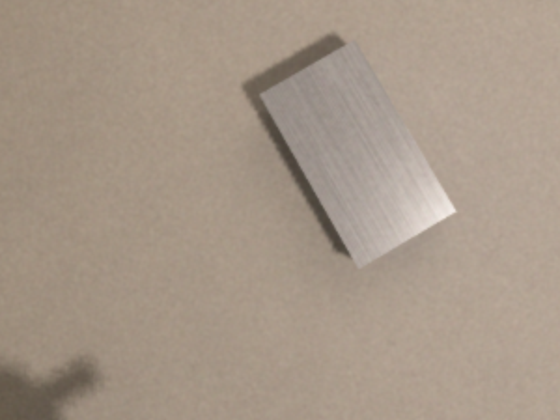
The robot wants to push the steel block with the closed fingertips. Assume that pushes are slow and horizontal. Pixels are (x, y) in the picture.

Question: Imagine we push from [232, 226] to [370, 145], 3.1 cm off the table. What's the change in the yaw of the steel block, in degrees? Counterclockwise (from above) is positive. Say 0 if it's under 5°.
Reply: 0

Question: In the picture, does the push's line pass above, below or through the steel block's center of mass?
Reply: Through it

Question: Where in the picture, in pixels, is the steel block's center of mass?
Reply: [358, 154]

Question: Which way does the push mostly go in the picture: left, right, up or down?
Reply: right
